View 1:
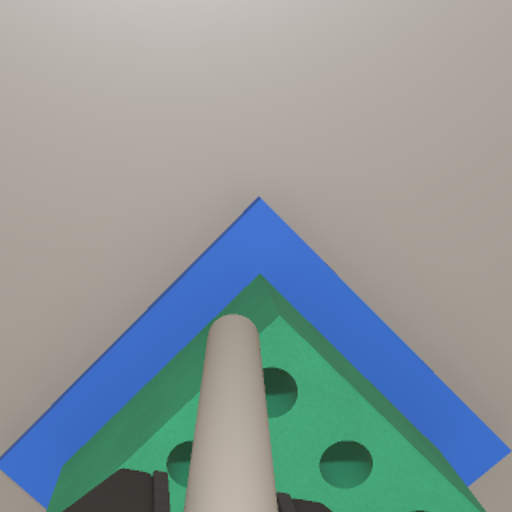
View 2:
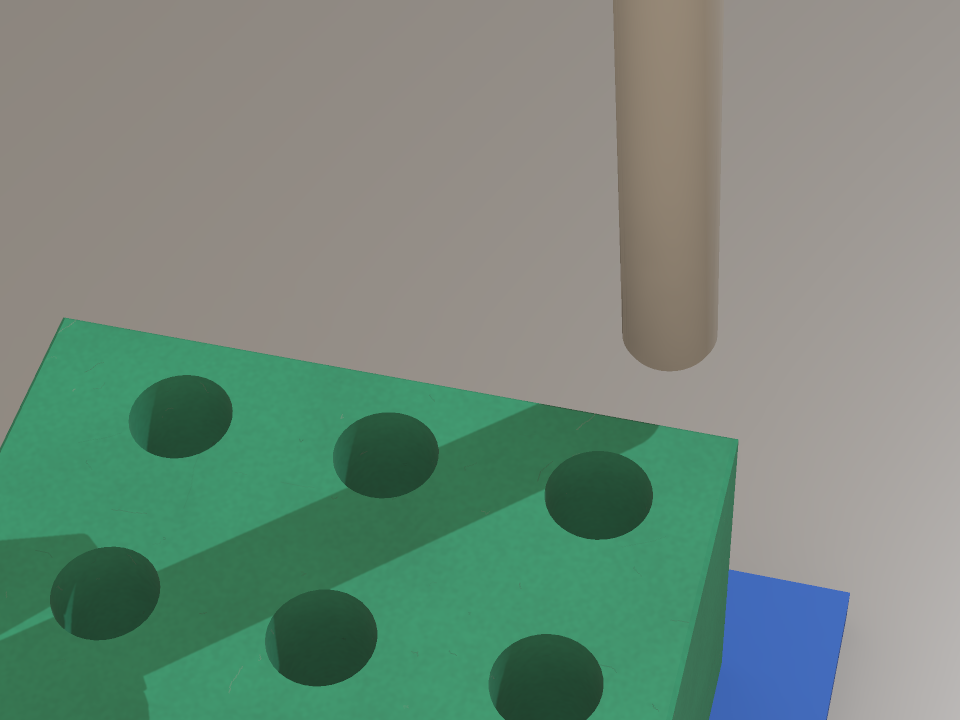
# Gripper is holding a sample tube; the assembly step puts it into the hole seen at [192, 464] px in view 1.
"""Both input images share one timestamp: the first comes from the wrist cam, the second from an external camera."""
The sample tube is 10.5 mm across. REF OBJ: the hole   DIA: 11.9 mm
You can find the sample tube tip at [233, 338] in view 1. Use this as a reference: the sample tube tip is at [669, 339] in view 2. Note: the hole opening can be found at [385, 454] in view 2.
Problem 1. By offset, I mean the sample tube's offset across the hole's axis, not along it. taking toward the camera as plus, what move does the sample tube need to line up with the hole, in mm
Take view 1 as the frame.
-31.3 mm
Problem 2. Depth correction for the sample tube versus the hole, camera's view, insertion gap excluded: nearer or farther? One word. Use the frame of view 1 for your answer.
farther
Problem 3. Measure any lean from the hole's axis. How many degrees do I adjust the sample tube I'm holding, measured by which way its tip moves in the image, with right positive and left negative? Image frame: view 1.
-3°
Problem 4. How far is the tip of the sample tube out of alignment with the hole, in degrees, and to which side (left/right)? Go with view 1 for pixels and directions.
3 degrees, right
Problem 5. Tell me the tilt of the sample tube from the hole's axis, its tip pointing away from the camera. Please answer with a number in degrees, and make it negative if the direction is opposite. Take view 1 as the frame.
1
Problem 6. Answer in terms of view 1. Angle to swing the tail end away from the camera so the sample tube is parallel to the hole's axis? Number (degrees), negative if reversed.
1
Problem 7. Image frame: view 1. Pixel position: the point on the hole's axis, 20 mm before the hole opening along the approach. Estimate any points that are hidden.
[193, 505]
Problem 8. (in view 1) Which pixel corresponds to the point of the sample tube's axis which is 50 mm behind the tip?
[232, 425]
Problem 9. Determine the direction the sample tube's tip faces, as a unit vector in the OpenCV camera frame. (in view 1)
[0.11, -0.27, 0.96]
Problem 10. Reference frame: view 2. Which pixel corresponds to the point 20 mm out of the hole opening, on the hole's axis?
[370, 342]
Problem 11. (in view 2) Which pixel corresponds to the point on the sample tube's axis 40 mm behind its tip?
[668, 64]
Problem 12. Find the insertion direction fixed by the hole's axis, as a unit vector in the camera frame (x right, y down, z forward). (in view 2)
[0.05, 0.62, 0.78]
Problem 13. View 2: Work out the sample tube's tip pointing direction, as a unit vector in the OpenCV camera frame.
[0.07, 0.66, 0.75]
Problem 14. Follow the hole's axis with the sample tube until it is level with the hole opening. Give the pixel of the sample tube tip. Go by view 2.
[668, 384]
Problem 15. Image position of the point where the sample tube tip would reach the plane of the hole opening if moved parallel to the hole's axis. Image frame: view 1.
[231, 328]
